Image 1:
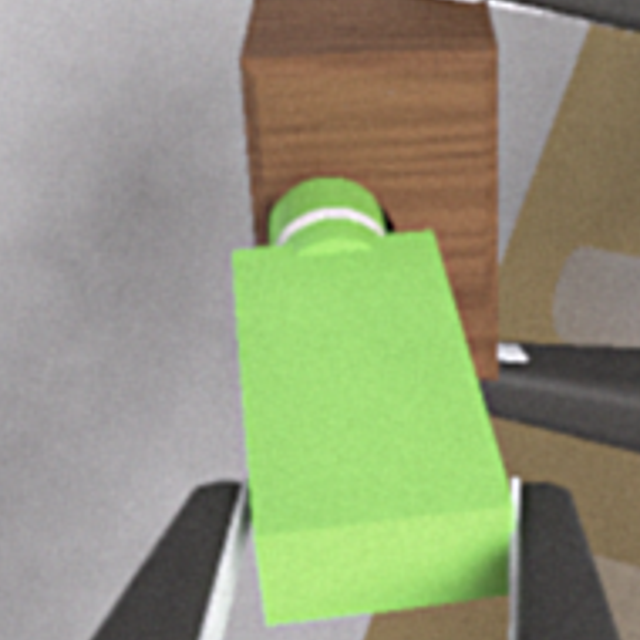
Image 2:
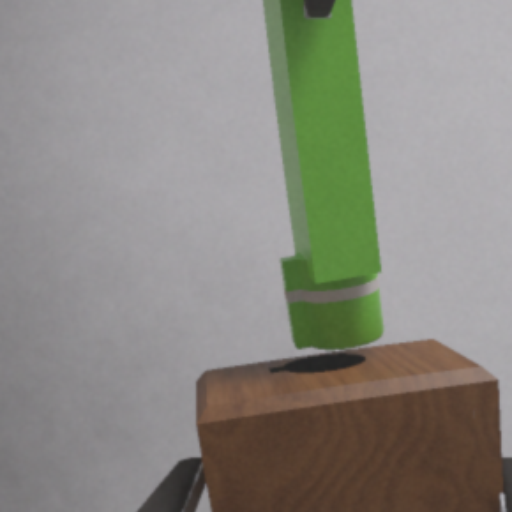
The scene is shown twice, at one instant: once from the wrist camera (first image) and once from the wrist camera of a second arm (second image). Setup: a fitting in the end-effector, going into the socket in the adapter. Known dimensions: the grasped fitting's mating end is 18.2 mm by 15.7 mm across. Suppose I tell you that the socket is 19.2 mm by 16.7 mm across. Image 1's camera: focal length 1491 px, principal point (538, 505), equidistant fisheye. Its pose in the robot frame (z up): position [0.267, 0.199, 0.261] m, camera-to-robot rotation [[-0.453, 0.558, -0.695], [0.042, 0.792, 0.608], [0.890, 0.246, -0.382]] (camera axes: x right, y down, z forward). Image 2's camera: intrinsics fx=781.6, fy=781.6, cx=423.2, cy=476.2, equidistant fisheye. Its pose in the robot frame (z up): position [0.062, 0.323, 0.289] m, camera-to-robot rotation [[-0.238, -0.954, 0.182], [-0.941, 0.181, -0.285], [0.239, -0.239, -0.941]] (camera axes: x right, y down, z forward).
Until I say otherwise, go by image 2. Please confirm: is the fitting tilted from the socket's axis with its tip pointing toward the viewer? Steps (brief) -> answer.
If it were straight, the fitting would be seen about 80° from end-on
It's seen about 73° from end-on
Its tail end leans 80 - 73 = 7° toward the viewer, so its tip points away from the viewer
Answer: No
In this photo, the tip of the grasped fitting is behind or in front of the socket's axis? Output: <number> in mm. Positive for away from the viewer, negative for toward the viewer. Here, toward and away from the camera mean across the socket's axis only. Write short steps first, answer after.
Image 2: tip at (345, 337), socket at (324, 362)
Image 1: tip at (325, 225), socket at (338, 243)
Let g be the gap along the axis, d the offset away from image 2's camera, and s the offset to the right in image 2
s ≈ 4.7 mm
In image 2 it looks 4.5 mm out along the axis: 0.98 g + 0.21 d = 4.5
In image 1 it looks -1.9 mm across the axis (right is positive): -1.0 d + 0.07 s = -1.9
Solving: g = 4.1 mm, d = 2.2 mm
Answer: 2.2
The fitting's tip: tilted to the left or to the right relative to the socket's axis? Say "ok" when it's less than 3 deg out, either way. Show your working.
Tip at (345, 337)
50 mm back along its center line: (313, 85)
If it were straight, that would be at (323, 86)
The difference has a component of 9.8 px to the left
At about 5.36 px/mm, that's 9.8 / 5.36 = 1.8 mm
Its tail end leans asin(1.8 / 50) = 2° that way, so its tip points to the right
Answer: ok
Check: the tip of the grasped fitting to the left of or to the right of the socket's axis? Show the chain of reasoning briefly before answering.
Tip at (345, 337), socket at (324, 362)
Gap along the axis ≈ 4.1 mm
Pushed straight in, it lands at (347, 358)
Its miss has a component of 23.6 px to the right
Scale that way ≈ 5.04 px/mm
Offset = 23.6 / 5.04 = 4.7 mm
Answer: Right
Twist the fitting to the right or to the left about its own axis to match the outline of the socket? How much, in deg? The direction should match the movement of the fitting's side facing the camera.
0 deg
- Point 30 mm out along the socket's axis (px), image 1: (336, 353)
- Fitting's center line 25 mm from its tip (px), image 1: (342, 323)
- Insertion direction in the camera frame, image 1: [-0.10, -0.60, 0.79]
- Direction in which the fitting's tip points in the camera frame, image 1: [-0.20, -0.64, 0.75]
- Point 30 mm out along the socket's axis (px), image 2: (308, 210)
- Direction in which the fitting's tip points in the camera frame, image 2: [0.09, 0.88, 0.46]
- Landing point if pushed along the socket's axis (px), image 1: (326, 212)
